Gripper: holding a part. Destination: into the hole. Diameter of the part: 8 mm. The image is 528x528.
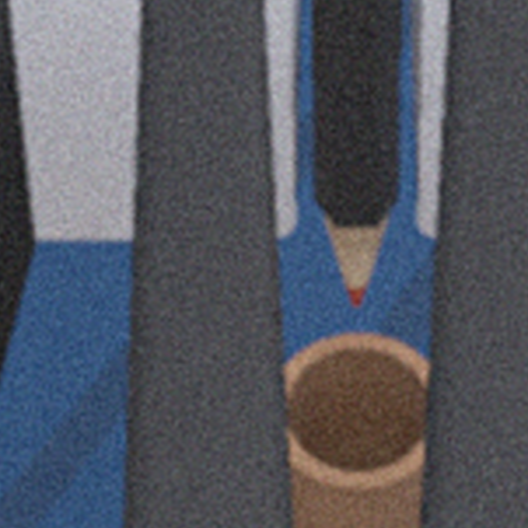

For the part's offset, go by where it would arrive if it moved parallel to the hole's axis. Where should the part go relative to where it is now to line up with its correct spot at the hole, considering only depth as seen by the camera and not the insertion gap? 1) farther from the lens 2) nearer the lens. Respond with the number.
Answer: 2
